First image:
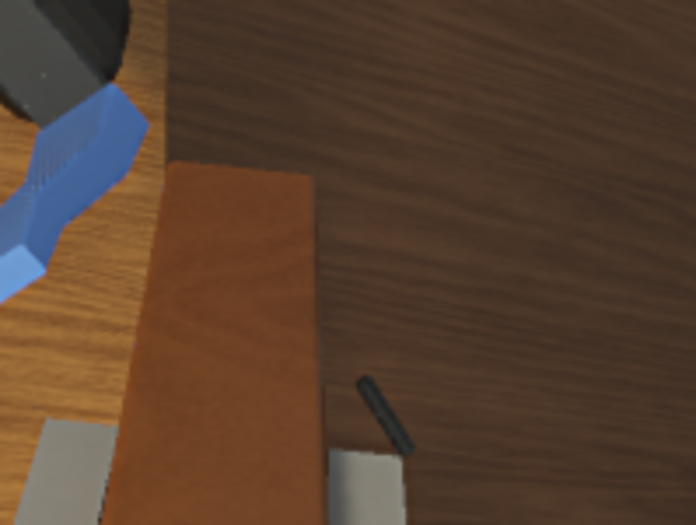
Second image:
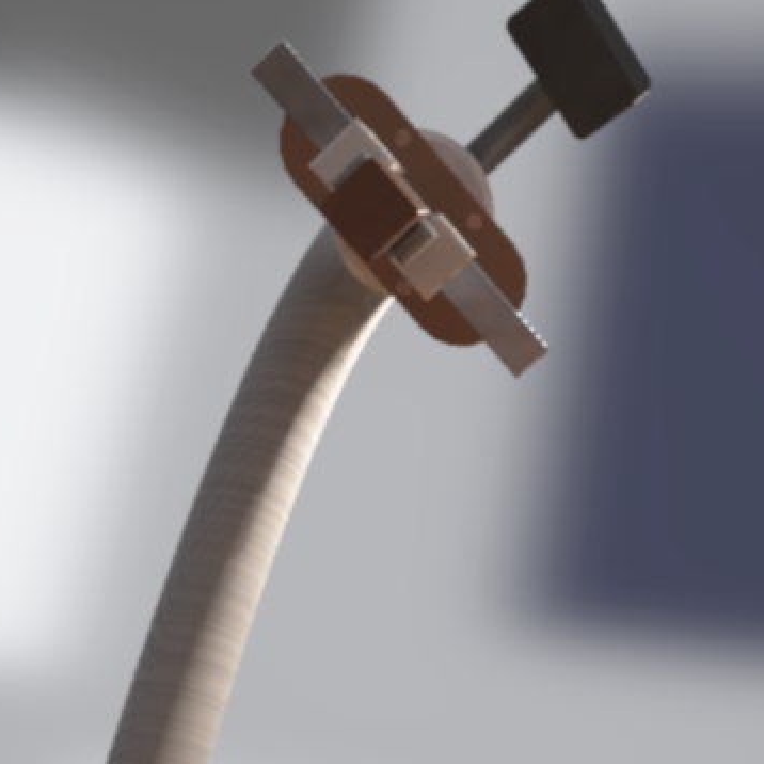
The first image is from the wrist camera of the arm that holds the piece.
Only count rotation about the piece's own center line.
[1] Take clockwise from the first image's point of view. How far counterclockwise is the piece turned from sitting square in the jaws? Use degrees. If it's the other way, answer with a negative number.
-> 0
